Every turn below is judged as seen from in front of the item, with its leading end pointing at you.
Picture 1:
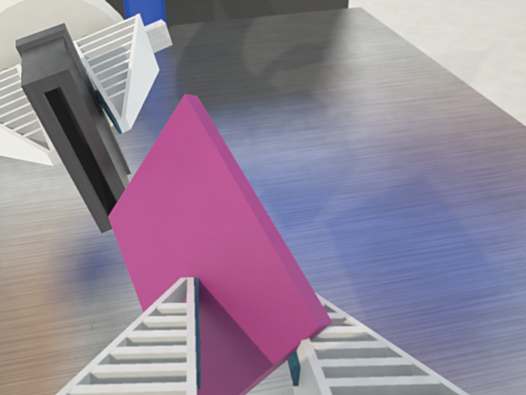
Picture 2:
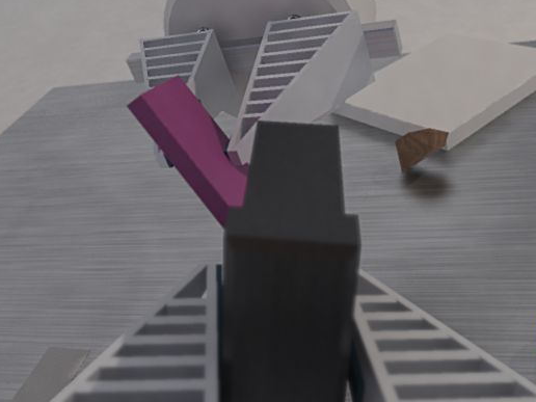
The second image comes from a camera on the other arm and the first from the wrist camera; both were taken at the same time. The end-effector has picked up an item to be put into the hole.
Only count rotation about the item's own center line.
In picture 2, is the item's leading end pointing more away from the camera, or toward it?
toward
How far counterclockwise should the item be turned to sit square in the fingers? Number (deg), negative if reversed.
-31
